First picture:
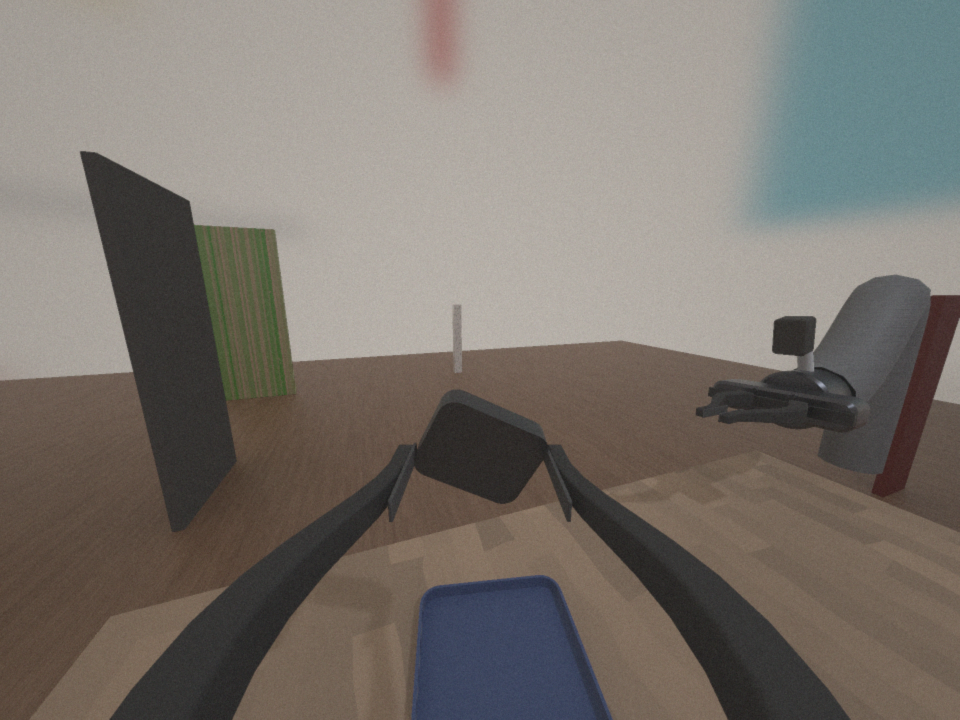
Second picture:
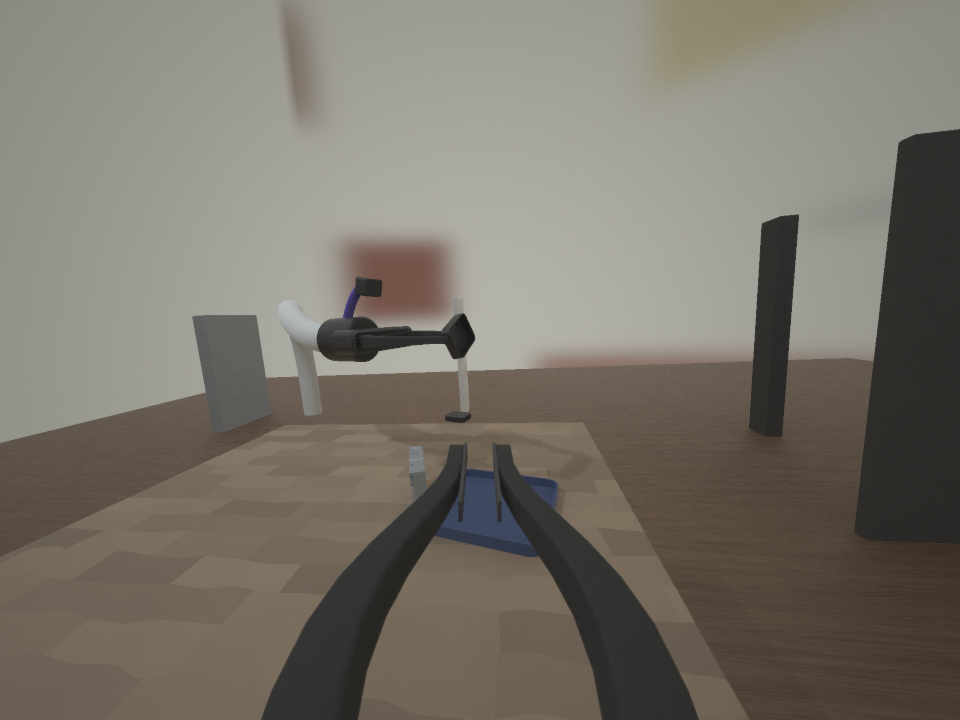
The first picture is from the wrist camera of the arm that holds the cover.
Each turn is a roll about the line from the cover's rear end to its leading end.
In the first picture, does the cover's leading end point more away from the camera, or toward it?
away

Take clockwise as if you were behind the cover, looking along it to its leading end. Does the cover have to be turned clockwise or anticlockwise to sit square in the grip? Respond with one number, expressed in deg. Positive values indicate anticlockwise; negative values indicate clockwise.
26

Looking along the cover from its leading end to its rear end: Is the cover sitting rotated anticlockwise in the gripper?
yes

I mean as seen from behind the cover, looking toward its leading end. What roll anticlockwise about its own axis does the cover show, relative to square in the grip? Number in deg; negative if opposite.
-26

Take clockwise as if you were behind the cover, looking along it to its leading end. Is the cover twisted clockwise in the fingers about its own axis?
yes

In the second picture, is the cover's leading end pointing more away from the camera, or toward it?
toward
